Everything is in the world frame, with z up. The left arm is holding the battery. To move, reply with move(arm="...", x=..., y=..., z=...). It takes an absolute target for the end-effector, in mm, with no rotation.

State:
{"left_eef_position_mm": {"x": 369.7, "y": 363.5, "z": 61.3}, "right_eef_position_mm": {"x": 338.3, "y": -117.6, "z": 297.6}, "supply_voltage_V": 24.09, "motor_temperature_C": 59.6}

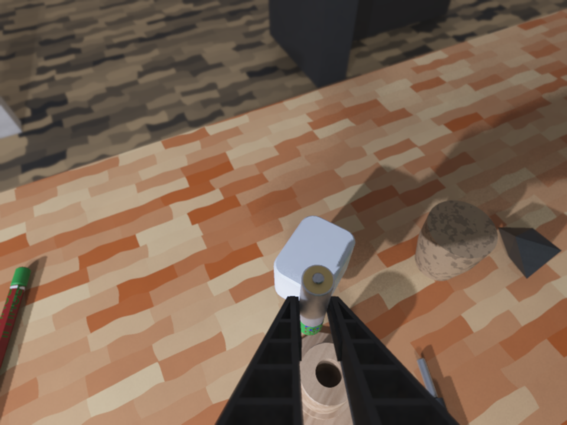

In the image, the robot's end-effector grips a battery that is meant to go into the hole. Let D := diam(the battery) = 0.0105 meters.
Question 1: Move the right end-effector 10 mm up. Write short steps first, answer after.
Now at {"x": 338.3, "y": -117.6, "z": 297.6}
Move by {"x": 0.0, "y": 0.0, "z": 10.0}
x: 338.3 + 0.0 = 338.3
y: -117.6 + 0.0 = -117.6
z: 297.6 + 10.0 = 307.6
=> move(arm="right", x=338.3, y=-117.6, z=307.6)
